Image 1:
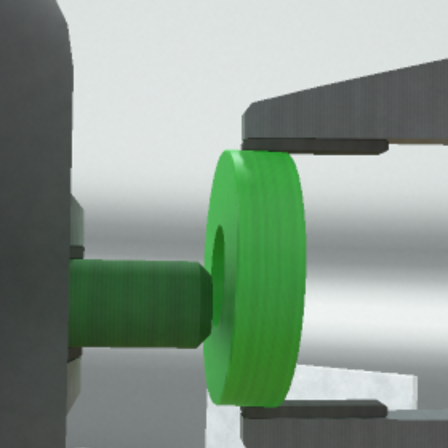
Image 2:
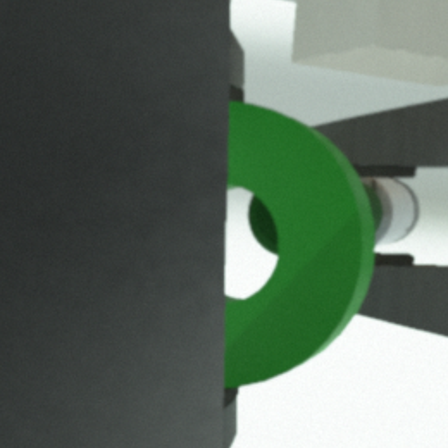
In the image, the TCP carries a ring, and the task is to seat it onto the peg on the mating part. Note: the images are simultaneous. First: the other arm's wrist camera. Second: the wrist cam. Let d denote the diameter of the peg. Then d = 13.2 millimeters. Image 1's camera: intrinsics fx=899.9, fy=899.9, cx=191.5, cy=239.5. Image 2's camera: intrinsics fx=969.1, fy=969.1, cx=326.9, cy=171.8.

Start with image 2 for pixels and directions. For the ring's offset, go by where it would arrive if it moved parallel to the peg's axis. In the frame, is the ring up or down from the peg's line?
It's down from the line in the frame.

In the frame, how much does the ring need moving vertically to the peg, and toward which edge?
3.5 mm, toward the top edge

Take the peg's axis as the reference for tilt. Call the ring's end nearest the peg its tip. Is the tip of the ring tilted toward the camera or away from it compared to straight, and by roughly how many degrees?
Toward the camera, 1.6°

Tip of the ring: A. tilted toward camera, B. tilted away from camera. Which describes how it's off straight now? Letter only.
A

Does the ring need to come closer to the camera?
Yes.

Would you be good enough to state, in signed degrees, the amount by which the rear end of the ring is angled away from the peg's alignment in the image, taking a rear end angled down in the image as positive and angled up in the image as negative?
-1.7°

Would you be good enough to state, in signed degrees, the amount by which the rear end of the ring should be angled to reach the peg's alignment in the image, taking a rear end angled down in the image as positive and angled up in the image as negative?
+1.7°

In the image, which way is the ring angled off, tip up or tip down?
Tip down
